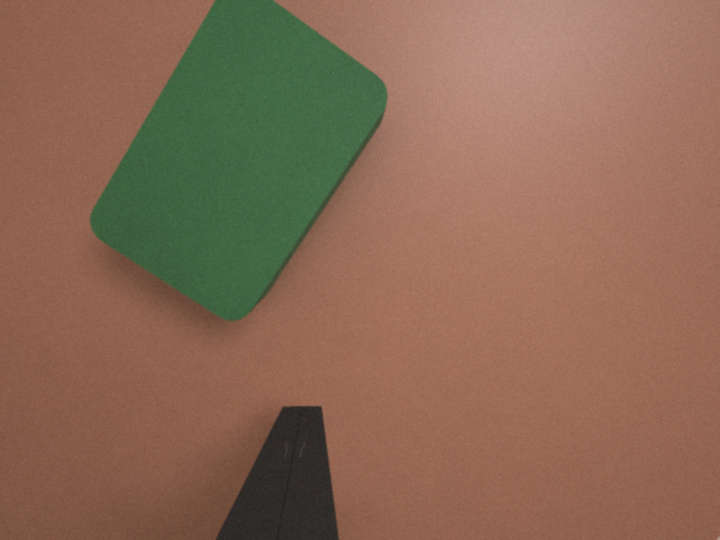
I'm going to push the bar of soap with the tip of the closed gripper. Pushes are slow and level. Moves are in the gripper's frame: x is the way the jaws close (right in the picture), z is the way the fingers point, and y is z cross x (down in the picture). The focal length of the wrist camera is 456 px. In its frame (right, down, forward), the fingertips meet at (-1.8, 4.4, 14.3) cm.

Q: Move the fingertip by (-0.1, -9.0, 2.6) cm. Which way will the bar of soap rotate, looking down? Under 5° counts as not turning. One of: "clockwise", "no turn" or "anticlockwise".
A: anticlockwise
